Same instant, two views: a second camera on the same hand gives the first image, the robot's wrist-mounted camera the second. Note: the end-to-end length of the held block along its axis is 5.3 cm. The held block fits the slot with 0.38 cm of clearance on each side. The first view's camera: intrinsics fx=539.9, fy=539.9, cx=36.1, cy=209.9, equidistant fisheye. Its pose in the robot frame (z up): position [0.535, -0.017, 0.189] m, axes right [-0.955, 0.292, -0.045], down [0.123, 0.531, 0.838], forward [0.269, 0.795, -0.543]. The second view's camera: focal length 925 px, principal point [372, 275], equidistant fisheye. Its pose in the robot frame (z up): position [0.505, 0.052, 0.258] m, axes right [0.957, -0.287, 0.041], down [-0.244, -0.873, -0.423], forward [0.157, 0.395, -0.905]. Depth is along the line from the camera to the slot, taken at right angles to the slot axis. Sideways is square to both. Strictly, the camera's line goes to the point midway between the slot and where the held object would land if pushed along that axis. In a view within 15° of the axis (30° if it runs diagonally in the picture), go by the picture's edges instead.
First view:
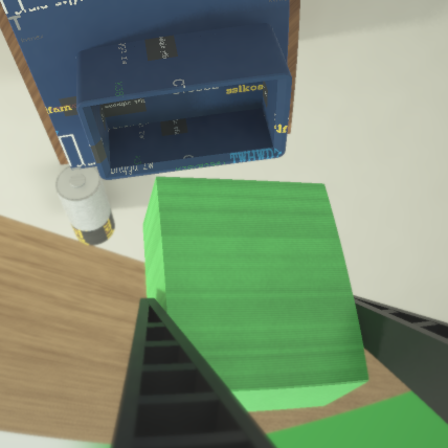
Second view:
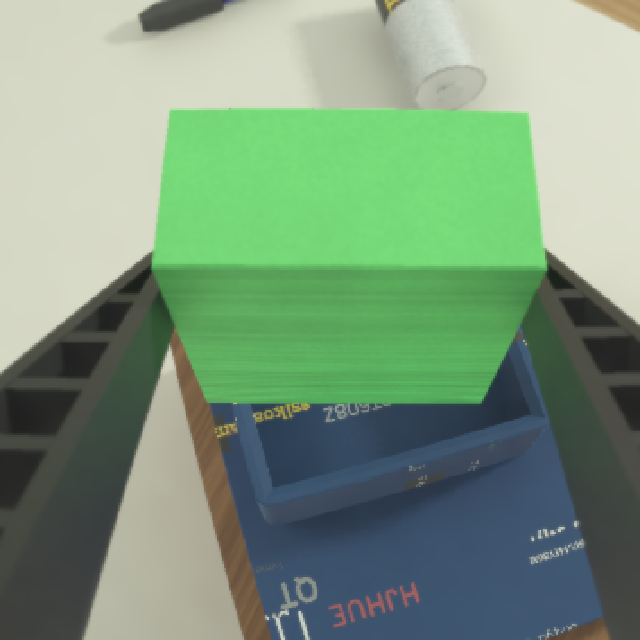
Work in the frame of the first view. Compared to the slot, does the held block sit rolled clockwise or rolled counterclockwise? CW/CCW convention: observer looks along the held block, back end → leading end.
Clockwise

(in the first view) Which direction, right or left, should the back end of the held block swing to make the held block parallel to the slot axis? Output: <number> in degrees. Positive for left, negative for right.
0

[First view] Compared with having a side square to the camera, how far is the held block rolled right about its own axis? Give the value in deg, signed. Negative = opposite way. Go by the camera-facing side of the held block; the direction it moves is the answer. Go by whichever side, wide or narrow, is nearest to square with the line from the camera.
22
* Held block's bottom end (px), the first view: [232, 203]
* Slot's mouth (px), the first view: [189, 131]
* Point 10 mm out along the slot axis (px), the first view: [194, 158]
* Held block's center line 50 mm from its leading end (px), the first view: [258, 389]
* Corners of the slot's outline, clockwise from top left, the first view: [90, 110], [279, 84], [274, 151], [110, 173]
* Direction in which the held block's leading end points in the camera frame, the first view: [0.05, -0.84, 0.54]
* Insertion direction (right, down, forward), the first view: [0.05, -0.84, 0.54]
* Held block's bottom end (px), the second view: [344, 341]
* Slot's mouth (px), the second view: [383, 379]
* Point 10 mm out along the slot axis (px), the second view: [386, 362]
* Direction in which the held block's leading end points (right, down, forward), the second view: [-0.04, 0.42, 0.91]
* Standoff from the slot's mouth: 26.8 mm
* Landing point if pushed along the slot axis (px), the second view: [342, 390]
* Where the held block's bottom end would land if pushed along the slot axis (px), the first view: [217, 128]

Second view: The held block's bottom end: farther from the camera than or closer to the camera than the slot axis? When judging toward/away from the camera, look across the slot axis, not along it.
Closer

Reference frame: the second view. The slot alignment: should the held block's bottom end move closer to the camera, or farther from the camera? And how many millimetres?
Farther, 3.1 mm
